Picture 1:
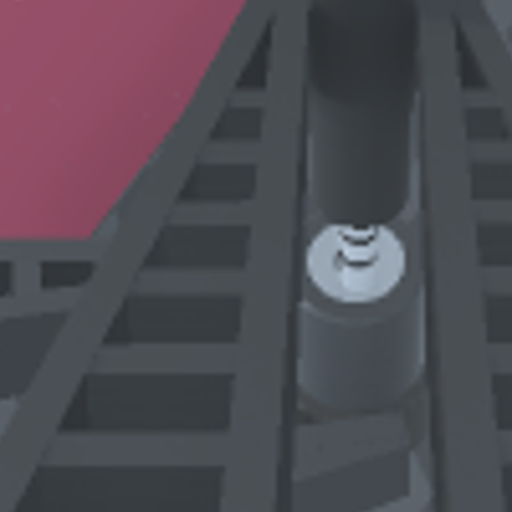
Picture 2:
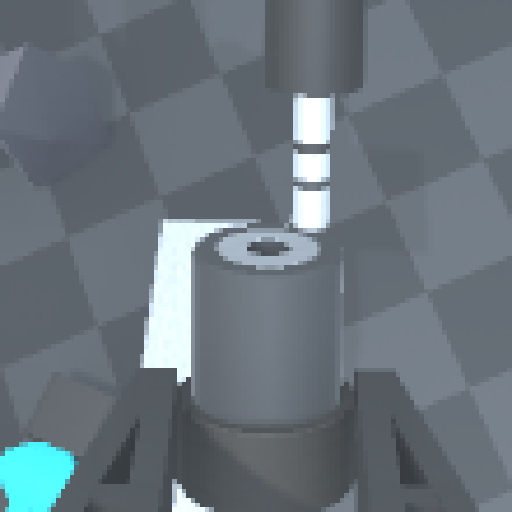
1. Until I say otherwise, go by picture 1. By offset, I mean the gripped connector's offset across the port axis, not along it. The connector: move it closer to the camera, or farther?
Farther
